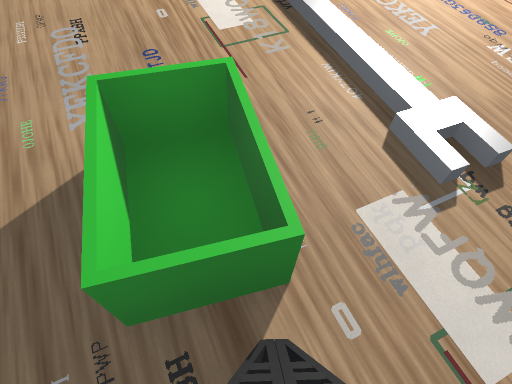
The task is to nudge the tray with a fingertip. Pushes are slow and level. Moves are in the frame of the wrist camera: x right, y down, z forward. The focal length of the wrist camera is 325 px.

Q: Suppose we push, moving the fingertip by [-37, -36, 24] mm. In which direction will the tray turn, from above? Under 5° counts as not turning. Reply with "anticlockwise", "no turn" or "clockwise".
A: clockwise

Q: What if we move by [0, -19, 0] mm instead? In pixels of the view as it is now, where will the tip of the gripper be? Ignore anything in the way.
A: [274, 302]
